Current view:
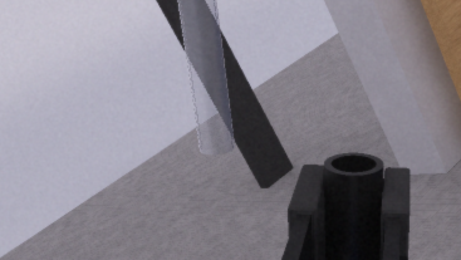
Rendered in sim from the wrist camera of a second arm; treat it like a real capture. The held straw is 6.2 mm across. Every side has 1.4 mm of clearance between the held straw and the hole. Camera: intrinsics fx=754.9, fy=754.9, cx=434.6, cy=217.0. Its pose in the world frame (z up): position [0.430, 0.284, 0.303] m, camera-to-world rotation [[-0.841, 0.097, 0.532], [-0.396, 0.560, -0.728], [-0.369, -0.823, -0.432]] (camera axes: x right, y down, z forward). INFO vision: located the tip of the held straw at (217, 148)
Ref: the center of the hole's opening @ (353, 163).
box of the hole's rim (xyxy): [331, 155, 376, 172]
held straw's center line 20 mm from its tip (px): (202, 37)
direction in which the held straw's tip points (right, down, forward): [0.00, 0.90, 0.44]
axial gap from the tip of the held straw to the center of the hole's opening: 6.9 mm
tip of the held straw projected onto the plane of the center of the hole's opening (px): (220, 183)
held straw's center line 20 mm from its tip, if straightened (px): (208, 38)
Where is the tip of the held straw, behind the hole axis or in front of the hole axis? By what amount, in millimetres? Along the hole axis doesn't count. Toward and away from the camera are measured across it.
in front, 7.9 mm
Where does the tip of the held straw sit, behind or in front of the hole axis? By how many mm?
in front, 7.9 mm
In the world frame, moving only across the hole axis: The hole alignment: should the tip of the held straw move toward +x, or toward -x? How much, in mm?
-x, 13.9 mm
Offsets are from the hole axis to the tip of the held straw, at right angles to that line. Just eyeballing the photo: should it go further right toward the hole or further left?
It should go further right.
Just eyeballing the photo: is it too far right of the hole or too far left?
It's too far left.
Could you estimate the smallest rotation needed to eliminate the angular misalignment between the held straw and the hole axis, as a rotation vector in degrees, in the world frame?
[1, -3, 0]
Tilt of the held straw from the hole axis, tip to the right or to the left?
right
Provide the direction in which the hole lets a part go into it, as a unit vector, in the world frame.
[0.36, 0.20, -0.91]
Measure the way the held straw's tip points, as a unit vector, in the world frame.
[0.32, 0.18, -0.93]
